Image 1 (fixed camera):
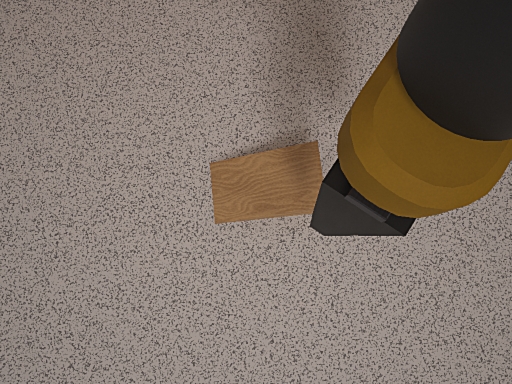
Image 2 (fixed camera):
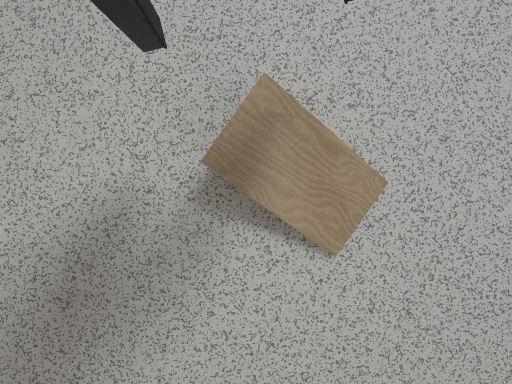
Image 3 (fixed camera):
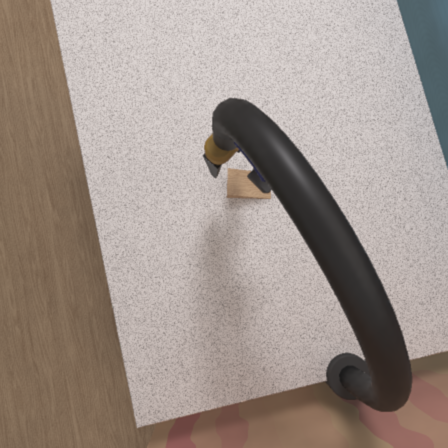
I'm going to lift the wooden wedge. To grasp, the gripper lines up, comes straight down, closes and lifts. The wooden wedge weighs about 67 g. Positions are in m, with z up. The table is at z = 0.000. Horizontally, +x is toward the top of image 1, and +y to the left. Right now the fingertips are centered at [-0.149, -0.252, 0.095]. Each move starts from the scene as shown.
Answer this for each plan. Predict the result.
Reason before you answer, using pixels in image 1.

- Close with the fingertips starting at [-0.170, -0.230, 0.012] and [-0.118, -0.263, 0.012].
Open fingertips: [301, 228] and [336, 171]
Their height above the table: 0.012 m
Way in: clear.
The fingers overlap it by 0.025 m from their tips.
They meet a corner or a slope.
That's too steep for friction to hold.
Answer: It slips out as the fingers close.

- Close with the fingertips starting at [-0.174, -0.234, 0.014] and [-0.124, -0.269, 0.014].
Open fingertips: [306, 233] and [343, 177]
Their height above the table: 0.014 m
Way in: clear.
The fingers overlap it by 0.023 m from their tips.
They meet a corner or a slope.
That's too steep for friction to hold.
Answer: It slips out as the fingers close.
